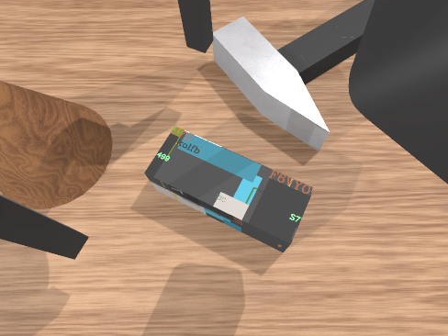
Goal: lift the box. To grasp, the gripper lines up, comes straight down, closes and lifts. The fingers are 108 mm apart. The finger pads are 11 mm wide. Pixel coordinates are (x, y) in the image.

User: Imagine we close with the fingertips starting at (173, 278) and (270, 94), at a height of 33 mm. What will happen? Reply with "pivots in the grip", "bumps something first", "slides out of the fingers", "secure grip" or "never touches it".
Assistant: never touches it
